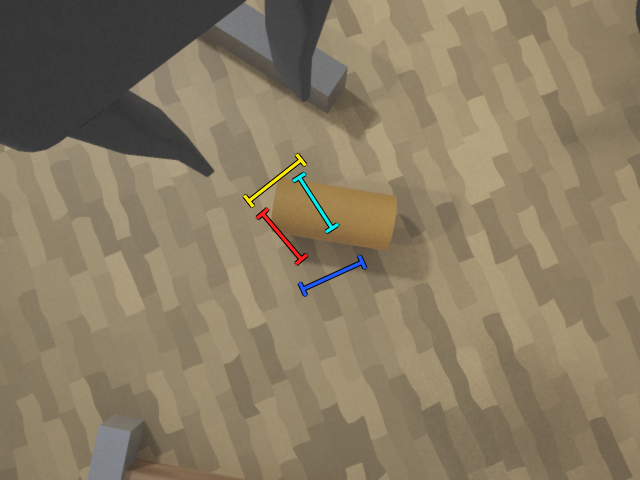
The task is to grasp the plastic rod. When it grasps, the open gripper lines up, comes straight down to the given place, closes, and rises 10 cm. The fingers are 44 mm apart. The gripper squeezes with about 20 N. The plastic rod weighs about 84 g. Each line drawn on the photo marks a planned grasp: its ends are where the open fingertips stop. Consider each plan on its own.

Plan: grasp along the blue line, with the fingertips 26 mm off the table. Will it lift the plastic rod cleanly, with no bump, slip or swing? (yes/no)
no

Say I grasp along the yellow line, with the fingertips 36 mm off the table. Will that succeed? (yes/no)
no
